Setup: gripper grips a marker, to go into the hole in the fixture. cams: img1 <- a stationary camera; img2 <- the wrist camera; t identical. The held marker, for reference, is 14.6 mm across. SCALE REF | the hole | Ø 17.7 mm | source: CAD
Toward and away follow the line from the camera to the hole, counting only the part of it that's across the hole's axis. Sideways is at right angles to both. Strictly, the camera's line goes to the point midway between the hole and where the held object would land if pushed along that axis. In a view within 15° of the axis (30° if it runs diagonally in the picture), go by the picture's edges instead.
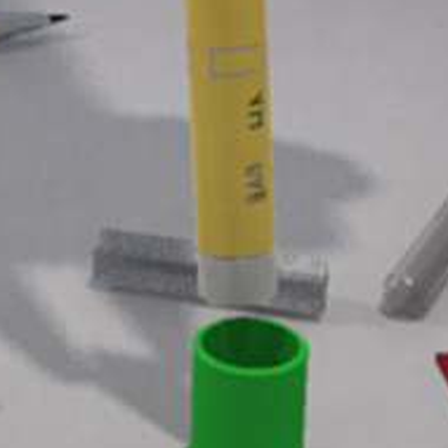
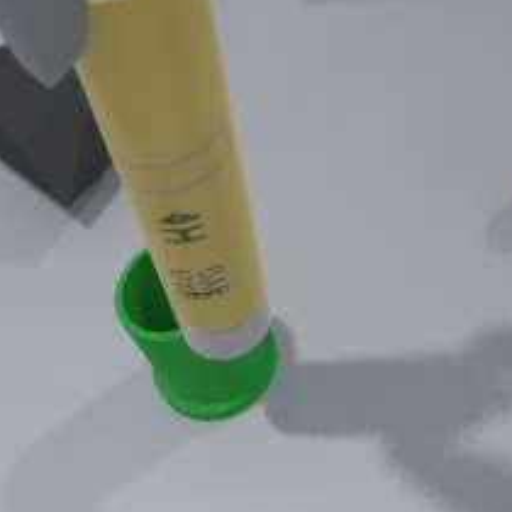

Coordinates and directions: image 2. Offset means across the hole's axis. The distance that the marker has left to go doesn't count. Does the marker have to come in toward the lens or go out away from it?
out
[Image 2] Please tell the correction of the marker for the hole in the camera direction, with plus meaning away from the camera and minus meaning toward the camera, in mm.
+13.3 mm
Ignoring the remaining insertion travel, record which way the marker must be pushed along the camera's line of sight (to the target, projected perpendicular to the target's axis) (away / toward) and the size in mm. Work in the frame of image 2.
Away, 13.3 mm
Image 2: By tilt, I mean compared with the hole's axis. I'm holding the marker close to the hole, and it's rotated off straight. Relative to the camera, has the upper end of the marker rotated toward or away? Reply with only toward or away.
toward
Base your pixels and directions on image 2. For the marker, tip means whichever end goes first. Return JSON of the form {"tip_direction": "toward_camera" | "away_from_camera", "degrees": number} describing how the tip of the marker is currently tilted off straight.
{"tip_direction": "away_from_camera", "degrees": 5}
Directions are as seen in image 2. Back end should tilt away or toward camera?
away
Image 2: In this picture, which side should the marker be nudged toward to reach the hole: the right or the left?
It should be nudged toward the left.
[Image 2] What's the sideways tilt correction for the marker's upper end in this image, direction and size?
Left, 5°
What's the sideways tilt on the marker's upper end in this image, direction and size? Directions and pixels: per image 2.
Right, 5°
